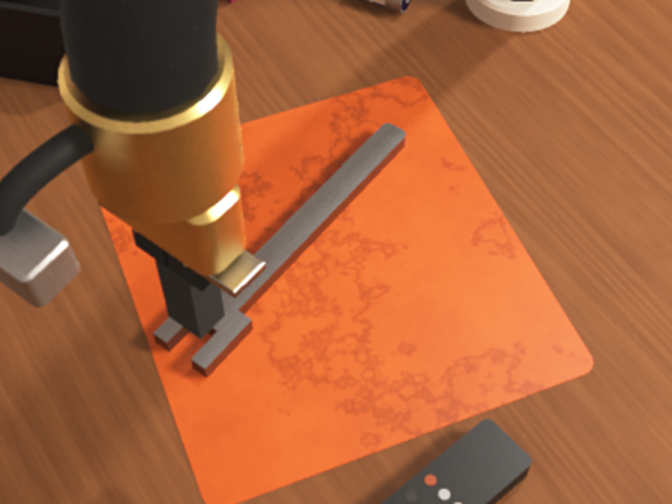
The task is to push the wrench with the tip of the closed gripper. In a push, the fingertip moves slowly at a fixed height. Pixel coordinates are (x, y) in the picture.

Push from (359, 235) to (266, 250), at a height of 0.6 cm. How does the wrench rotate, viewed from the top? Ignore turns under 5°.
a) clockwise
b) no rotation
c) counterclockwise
b
